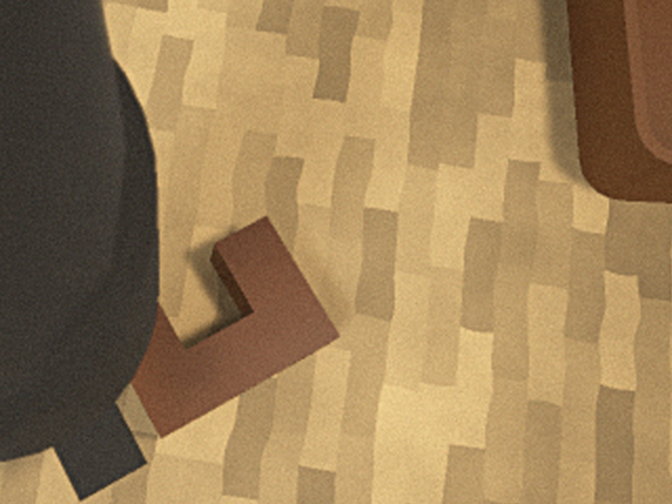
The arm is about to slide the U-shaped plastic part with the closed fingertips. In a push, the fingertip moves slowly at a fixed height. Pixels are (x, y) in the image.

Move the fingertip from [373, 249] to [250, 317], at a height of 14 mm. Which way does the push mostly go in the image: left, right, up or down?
left

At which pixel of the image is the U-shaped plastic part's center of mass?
[217, 335]

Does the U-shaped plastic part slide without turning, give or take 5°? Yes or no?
Yes
